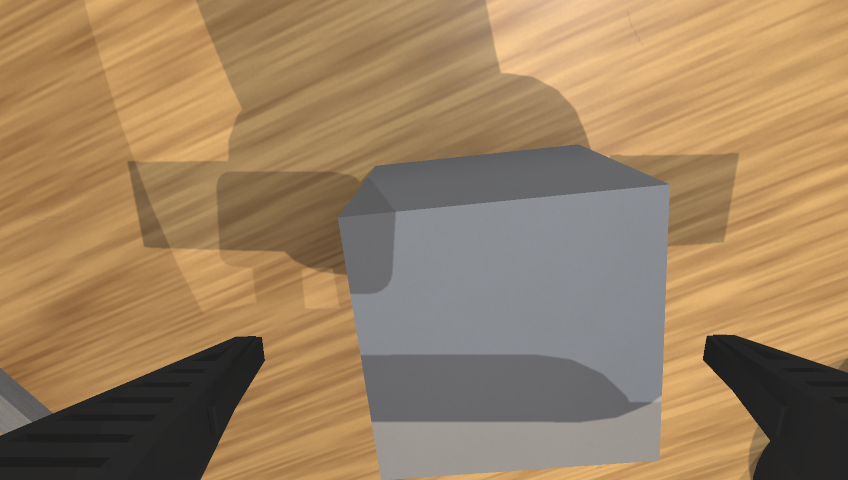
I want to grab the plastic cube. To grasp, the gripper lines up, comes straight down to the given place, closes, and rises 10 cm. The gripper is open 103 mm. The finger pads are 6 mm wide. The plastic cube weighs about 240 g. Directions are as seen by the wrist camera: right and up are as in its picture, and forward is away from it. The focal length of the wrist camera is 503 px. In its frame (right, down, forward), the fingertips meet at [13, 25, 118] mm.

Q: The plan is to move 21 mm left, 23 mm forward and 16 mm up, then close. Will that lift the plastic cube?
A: No.

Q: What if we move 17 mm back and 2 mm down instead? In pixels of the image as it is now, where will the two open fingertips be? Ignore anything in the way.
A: [238, 378] and [754, 377]

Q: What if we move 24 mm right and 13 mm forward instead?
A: [370, 337] and [768, 336]

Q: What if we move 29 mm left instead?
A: [140, 348] and [577, 347]

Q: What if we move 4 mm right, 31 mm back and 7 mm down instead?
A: [231, 425] and [826, 426]

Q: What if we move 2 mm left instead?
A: [253, 348] and [693, 347]
